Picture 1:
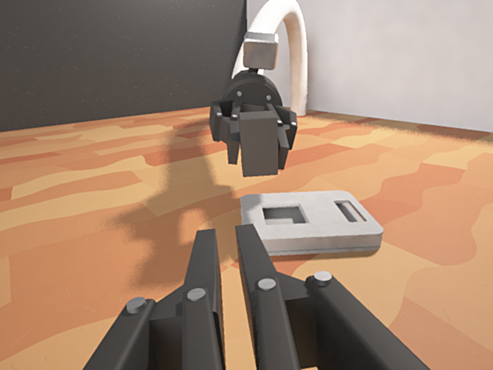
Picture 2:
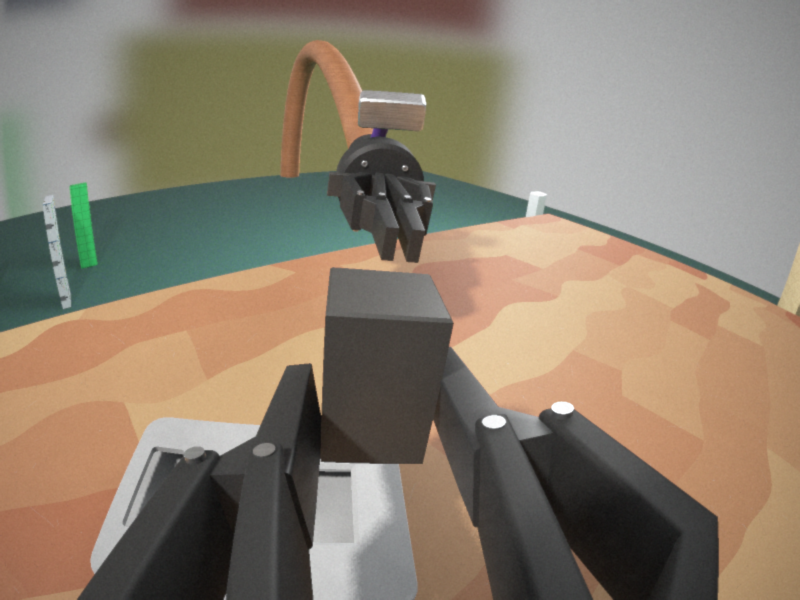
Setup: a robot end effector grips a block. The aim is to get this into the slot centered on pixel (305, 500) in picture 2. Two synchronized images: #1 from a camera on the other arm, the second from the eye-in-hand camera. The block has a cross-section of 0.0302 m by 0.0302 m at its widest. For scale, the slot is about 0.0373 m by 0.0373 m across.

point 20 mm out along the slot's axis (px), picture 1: [283, 194]
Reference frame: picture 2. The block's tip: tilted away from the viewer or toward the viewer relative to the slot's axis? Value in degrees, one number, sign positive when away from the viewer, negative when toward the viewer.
-1.6
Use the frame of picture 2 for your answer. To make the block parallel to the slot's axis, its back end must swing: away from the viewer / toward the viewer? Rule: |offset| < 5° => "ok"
ok
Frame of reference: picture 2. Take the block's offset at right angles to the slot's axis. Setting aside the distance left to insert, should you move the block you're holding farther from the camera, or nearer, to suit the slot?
Farther
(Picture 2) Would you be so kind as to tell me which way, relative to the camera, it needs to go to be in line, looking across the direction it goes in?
Away from the camera
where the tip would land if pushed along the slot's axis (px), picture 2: [363, 508]
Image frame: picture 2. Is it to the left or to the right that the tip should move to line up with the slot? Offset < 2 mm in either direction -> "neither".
left
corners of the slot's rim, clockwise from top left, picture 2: [264, 463], [351, 467], [354, 541], [252, 536]
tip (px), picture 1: [258, 170]
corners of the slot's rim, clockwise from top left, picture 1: [261, 205], [298, 203], [307, 222], [265, 224]
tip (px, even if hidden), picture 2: [369, 431]
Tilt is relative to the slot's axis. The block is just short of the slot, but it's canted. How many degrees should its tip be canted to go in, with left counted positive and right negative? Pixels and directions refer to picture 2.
-1.7°
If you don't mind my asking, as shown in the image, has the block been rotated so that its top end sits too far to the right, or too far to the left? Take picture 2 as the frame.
Its top end sits 1.7° too far to the right.
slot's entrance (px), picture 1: [283, 213]
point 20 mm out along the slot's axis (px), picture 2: [302, 468]
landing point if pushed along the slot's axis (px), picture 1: [259, 212]
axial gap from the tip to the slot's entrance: 43.3 mm
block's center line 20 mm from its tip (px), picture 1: [258, 148]
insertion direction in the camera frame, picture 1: [0.02, 0.92, 0.38]
